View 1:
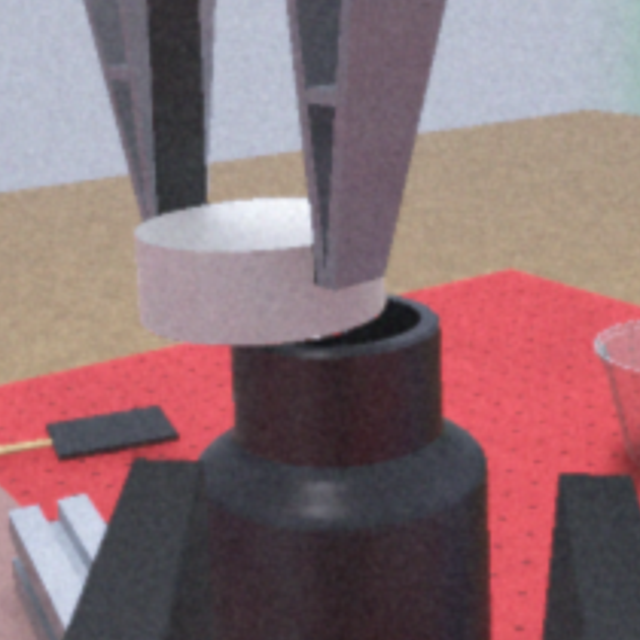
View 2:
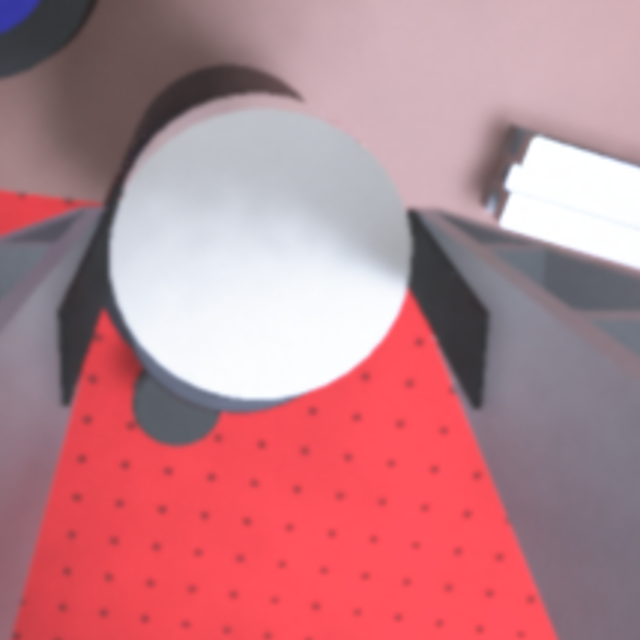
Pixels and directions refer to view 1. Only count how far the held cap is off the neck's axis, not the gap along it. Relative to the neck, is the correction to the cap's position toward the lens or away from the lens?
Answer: Away from the lens
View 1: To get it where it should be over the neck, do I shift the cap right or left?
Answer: right
